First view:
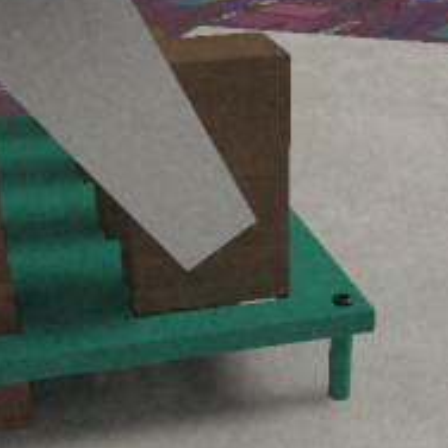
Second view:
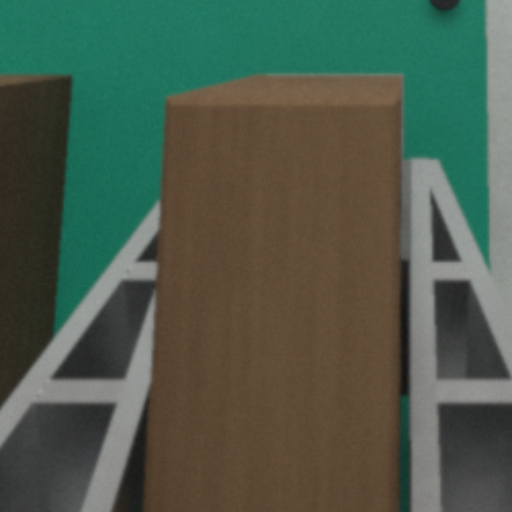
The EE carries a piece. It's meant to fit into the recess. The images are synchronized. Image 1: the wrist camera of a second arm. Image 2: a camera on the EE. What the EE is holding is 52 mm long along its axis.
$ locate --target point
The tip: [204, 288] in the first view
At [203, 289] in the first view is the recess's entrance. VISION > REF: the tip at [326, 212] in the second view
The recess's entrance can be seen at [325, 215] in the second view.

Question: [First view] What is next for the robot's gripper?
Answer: It's lined up and straight, so push it straight in.
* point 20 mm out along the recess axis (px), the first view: [199, 203]
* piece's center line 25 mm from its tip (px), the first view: [199, 179]
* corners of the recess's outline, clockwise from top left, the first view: [120, 280], [265, 262], [289, 298], [134, 318]
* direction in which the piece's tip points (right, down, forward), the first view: [0.01, 0.83, 0.55]
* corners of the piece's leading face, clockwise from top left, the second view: [260, 79], [397, 80], [396, 353], [251, 353]
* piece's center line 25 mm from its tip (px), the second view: [307, 253]
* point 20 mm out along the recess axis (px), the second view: [311, 246]
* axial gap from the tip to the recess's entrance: 0.2 mm
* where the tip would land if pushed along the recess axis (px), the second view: [326, 212]
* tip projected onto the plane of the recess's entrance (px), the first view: [204, 289]

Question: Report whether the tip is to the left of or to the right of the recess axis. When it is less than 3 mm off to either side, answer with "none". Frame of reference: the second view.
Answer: none
